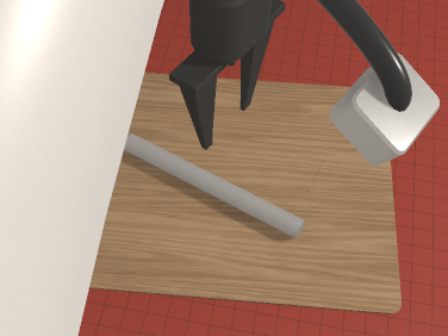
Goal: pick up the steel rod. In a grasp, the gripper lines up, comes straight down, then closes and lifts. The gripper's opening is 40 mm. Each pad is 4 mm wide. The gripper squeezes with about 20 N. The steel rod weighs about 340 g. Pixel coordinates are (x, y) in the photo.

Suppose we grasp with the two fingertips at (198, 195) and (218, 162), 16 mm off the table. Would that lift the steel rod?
No.
